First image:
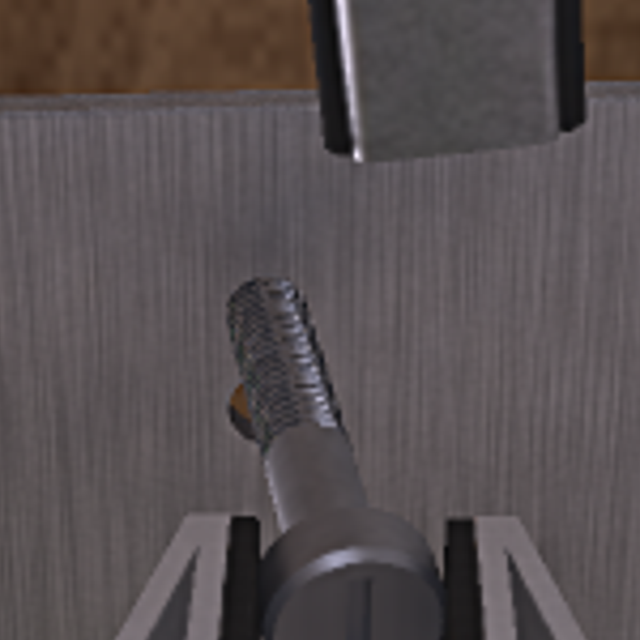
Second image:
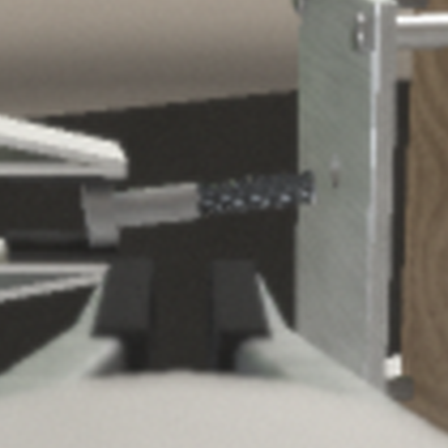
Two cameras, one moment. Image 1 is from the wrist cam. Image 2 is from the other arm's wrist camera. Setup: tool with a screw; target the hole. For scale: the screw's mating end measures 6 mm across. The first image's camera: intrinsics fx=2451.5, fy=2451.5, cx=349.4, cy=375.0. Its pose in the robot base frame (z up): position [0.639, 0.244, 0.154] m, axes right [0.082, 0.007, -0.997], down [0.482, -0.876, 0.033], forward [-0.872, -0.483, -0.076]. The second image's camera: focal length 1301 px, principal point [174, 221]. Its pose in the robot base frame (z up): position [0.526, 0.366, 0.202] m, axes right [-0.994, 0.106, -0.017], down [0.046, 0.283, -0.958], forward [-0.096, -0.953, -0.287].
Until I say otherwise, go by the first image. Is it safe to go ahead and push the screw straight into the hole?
Not yet. Tilt the screw's rear end 5° left and 4° towards the camera, pivoting on its tip. Move the screw 11.7 mm away from the camera. Then push it straight in.
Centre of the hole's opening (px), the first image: [270, 408]
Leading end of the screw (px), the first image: [265, 309]
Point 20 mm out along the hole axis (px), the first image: [286, 550]
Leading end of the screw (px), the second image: [314, 186]
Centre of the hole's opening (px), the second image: [335, 170]
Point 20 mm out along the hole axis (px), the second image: [220, 175]
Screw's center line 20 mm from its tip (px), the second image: [194, 200]
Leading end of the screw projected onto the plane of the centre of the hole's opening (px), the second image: [350, 184]
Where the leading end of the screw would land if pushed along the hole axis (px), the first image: [260, 272]

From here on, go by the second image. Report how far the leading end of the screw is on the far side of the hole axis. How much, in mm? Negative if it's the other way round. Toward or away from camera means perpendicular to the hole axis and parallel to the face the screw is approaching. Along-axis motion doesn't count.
-11.4

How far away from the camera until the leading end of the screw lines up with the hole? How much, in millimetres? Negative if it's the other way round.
11.4

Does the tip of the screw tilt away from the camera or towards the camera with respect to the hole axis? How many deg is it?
5° towards

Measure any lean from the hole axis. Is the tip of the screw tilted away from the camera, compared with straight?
No
